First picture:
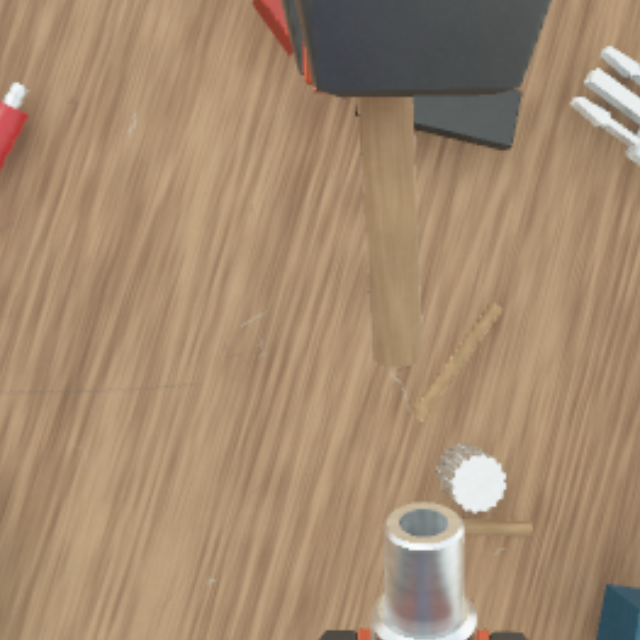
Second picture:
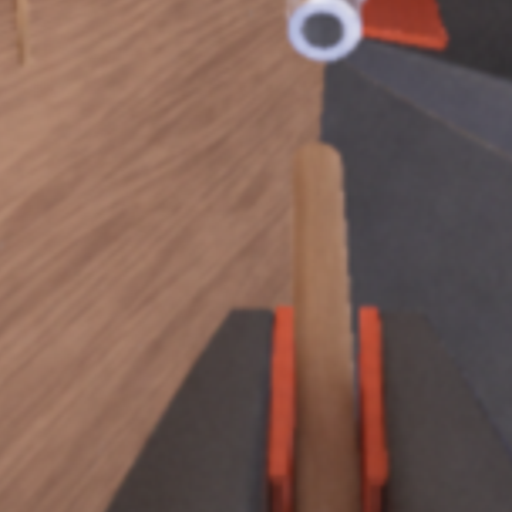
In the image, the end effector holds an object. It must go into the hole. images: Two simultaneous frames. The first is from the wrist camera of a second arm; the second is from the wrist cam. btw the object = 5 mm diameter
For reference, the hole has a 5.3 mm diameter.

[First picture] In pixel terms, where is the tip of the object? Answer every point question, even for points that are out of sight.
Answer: (398, 355)
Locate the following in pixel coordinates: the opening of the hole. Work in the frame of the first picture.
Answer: (423, 522)
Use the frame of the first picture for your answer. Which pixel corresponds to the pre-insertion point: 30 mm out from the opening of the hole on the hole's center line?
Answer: (424, 253)
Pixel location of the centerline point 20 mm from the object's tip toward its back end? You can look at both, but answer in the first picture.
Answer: (388, 162)
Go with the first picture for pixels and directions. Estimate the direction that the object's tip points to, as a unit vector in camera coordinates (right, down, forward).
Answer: [0.04, 0.94, 0.33]
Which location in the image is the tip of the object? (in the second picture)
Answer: (316, 162)
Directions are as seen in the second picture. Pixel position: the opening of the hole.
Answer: (323, 30)
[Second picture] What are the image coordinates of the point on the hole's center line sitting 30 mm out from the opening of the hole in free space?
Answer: (311, 214)
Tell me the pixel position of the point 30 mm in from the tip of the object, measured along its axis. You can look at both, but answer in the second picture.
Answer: (325, 434)
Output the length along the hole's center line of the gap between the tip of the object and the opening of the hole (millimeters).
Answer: 19.5 mm
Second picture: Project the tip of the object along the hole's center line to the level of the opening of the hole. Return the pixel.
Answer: (322, 50)
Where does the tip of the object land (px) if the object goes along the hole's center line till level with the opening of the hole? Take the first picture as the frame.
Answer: (399, 525)
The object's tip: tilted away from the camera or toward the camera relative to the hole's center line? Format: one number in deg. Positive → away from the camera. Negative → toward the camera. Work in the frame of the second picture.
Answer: -3
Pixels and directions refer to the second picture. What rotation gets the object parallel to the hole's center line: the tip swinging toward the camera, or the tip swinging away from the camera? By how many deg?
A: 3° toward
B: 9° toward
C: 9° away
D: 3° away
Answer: D
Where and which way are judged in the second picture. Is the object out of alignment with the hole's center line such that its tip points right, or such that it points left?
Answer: left
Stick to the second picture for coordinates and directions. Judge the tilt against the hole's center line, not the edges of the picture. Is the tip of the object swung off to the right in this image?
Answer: No.
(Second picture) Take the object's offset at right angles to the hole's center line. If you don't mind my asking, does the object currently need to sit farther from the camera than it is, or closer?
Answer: closer
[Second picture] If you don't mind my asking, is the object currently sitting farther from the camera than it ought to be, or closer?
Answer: farther
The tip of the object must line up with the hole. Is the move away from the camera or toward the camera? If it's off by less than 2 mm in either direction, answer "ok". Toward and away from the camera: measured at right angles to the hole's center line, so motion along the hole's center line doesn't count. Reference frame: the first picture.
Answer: ok
